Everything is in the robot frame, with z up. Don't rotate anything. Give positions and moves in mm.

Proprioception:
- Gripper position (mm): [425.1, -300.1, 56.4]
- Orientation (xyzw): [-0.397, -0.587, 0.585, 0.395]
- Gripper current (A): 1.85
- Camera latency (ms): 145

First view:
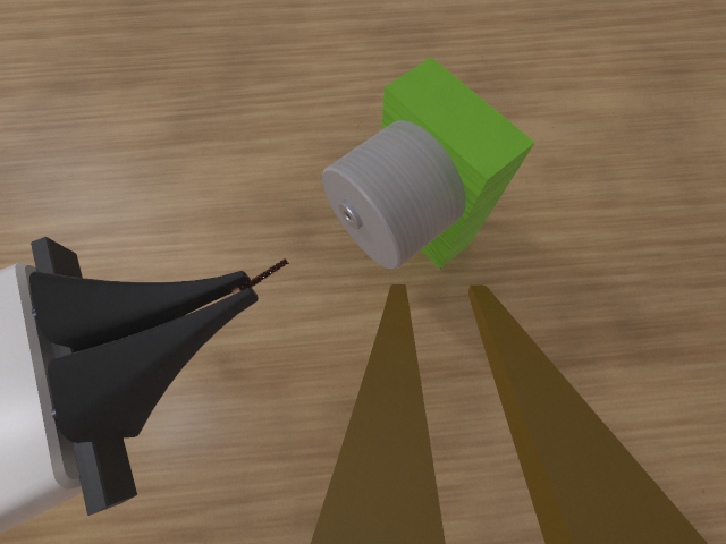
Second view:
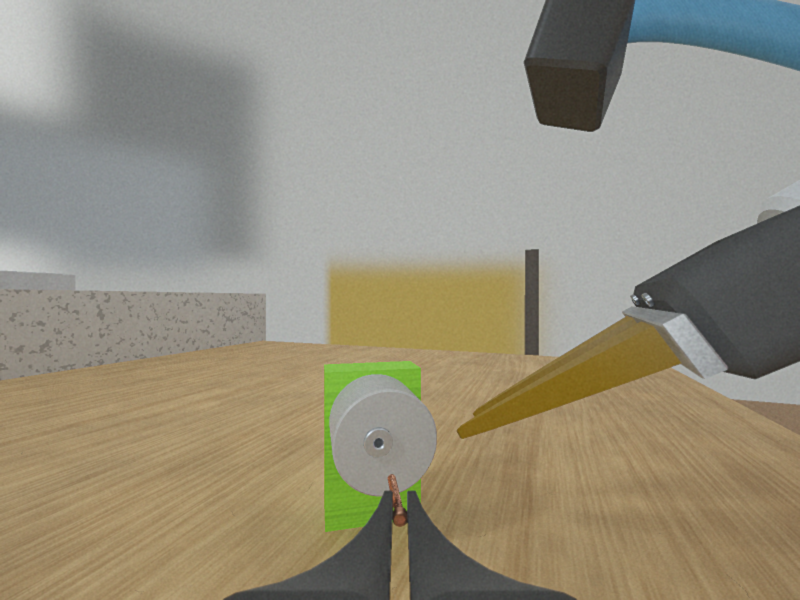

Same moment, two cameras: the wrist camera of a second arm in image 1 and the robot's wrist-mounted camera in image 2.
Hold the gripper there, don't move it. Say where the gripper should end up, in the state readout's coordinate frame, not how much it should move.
[425.1, -300.1, 56.4]
